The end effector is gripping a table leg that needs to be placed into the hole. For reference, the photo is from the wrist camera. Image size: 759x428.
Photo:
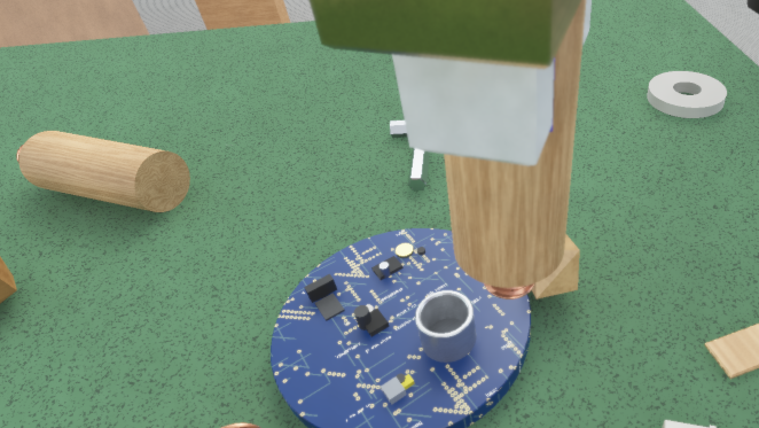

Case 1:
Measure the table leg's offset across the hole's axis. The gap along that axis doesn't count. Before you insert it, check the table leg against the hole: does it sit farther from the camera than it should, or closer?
Closer
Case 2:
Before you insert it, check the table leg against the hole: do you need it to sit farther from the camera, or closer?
Farther
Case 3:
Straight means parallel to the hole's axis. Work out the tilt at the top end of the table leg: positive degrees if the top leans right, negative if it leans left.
+2°
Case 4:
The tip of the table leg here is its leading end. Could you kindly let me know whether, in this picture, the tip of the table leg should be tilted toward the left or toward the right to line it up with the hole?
The tip should be tilted toward the right.
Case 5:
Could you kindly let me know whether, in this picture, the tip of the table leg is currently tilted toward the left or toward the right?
The tip is tilted toward the left.
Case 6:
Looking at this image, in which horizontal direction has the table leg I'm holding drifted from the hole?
To the right.
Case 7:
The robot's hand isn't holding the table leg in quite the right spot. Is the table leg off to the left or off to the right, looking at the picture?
It's off to the right.
